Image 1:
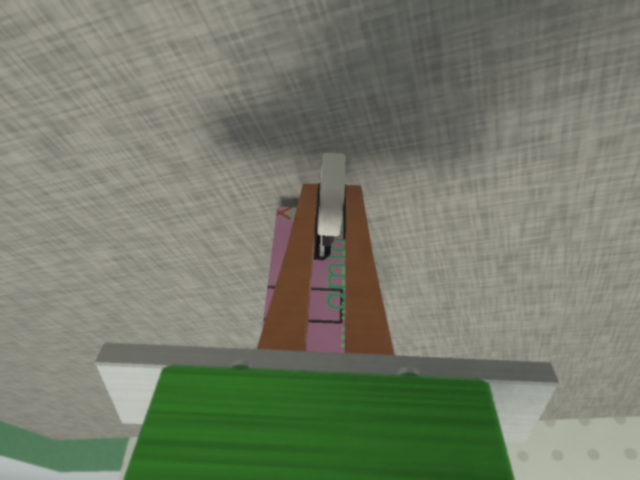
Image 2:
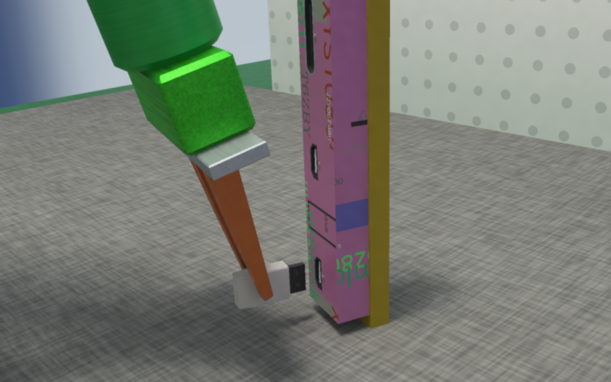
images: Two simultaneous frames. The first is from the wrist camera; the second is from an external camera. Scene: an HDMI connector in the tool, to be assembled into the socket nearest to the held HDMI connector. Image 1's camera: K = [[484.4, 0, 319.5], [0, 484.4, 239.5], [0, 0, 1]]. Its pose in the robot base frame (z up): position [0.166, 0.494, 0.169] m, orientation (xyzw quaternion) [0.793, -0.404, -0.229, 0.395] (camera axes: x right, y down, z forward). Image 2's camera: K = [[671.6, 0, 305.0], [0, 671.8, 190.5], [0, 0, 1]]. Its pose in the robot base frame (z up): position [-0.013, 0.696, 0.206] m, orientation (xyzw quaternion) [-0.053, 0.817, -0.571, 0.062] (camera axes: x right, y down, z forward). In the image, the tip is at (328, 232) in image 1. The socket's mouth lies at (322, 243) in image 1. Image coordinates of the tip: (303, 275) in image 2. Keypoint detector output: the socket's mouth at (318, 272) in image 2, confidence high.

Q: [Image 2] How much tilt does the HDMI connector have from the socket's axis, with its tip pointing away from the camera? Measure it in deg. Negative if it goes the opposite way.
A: -2
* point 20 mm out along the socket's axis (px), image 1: (323, 211)
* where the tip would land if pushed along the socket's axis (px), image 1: (327, 241)
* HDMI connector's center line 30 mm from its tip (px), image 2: (245, 289)
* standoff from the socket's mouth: 6.7 mm

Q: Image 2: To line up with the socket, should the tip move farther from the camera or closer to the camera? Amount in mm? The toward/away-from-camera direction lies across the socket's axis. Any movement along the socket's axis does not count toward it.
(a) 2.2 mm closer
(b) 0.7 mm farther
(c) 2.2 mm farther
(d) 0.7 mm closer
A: a

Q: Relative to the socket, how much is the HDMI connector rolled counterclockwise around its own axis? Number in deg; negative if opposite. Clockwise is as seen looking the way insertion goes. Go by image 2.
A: 0
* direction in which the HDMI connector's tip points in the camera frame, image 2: [0.92, -0.17, 0.36]
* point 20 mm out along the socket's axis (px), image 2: (280, 282)
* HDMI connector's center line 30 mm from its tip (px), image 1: (332, 179)
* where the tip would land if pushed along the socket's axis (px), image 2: (316, 272)
